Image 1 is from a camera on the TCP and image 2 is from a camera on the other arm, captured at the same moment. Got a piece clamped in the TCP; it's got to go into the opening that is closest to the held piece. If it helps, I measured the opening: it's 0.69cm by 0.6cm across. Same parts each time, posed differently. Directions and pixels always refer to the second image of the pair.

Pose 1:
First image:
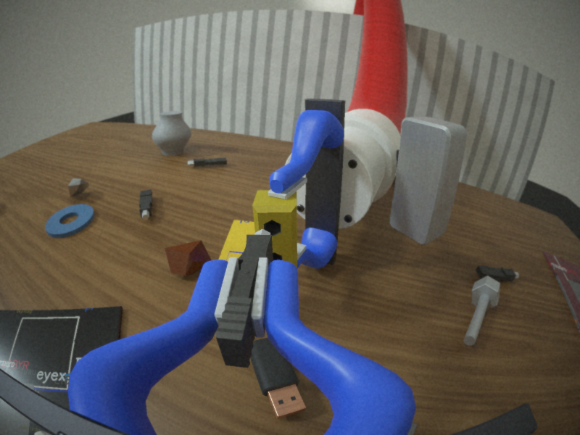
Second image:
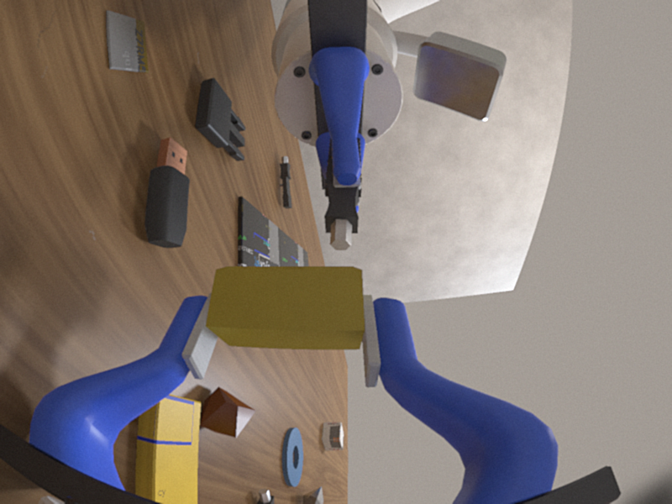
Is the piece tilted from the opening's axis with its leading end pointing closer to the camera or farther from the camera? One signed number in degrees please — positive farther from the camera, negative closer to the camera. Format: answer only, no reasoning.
-1.4
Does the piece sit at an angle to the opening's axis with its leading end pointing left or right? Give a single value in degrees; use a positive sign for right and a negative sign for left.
-2.7
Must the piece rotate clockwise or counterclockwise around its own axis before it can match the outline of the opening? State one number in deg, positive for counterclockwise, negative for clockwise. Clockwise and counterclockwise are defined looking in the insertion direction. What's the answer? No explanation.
0.7
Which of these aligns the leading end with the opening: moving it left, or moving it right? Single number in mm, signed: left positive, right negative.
4
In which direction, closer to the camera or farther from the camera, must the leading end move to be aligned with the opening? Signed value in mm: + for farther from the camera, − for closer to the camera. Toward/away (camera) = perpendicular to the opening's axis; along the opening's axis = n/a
-2

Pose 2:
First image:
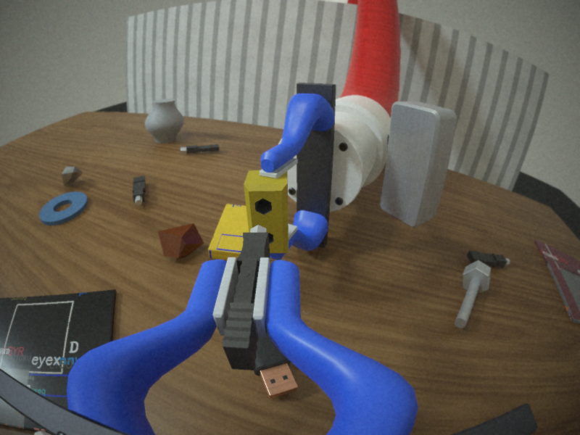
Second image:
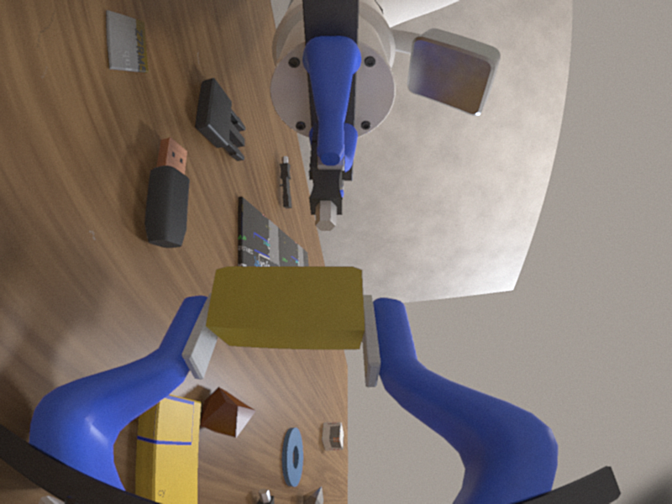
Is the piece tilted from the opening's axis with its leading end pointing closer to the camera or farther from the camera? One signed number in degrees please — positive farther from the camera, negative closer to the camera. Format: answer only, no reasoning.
0.0
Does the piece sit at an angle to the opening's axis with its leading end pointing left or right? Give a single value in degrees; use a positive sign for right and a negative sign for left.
0.0
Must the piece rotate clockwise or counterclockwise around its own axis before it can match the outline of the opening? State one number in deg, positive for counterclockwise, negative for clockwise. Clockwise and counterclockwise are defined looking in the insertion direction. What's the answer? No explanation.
0.0
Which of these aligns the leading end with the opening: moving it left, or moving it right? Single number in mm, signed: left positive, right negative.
0
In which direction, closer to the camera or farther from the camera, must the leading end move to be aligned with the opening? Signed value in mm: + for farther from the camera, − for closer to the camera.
0

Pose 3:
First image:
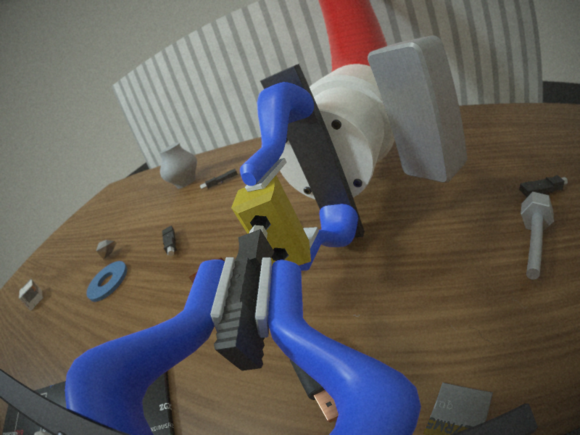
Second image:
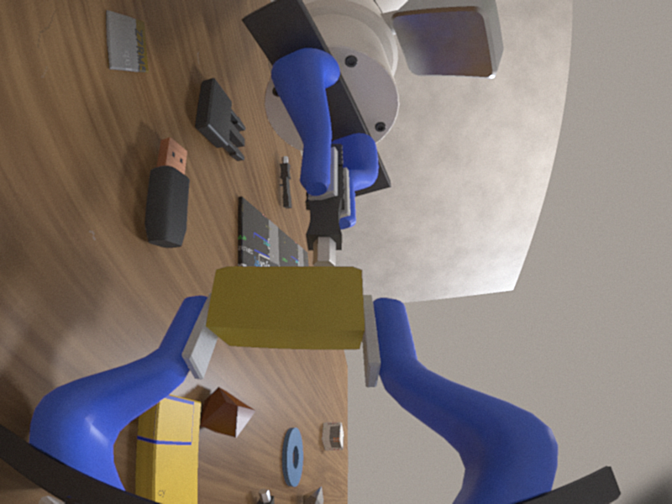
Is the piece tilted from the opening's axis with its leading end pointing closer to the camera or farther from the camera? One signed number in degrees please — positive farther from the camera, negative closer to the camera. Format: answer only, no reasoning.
-0.2
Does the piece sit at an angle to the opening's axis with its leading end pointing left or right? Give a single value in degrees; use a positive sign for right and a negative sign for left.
0.4
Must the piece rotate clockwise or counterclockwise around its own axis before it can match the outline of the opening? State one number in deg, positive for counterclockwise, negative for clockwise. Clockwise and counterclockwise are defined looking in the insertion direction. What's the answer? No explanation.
0.0
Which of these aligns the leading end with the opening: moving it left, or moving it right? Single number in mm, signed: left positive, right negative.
0
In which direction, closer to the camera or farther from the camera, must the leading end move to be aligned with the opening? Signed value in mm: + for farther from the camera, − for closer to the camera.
0

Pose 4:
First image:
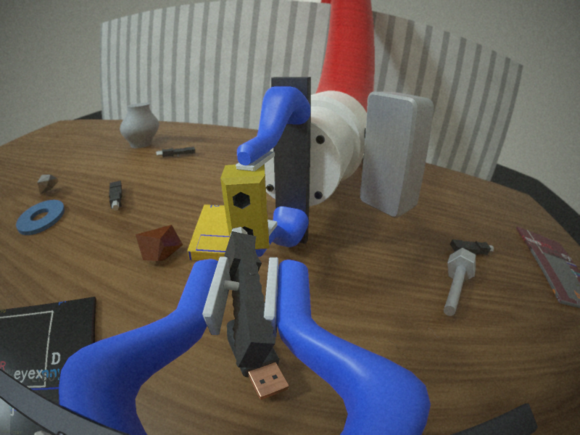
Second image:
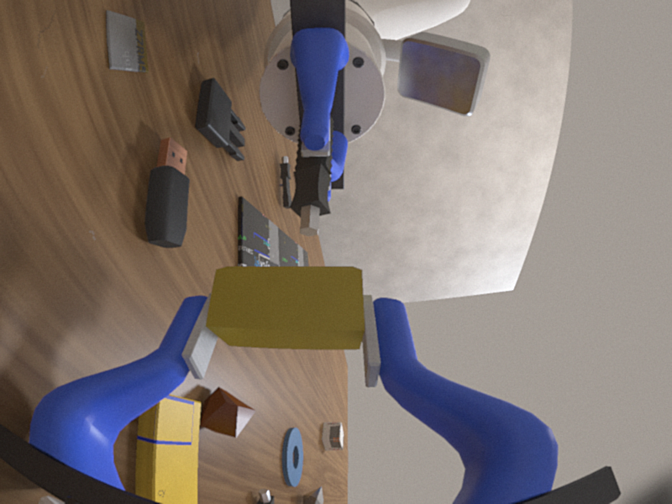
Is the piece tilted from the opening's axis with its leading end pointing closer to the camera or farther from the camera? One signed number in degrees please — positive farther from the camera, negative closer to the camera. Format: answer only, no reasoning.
7.6
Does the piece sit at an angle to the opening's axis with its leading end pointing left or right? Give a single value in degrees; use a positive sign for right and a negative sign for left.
-0.1
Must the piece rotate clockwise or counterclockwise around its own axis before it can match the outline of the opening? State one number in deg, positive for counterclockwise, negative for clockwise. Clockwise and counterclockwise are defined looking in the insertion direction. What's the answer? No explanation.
23.0
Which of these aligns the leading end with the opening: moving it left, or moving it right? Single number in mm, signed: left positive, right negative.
-5
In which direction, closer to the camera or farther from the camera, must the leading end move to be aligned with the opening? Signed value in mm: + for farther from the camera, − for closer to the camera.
-1
